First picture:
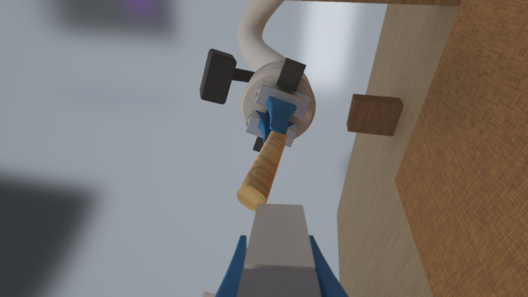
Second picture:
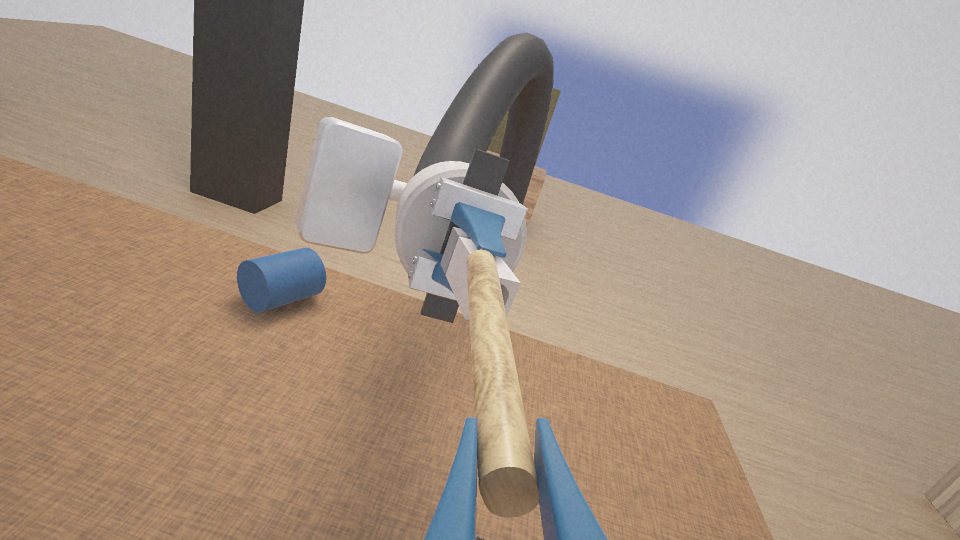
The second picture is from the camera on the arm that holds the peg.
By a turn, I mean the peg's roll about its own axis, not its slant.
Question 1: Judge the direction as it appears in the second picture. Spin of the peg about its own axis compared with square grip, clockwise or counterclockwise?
counterclockwise
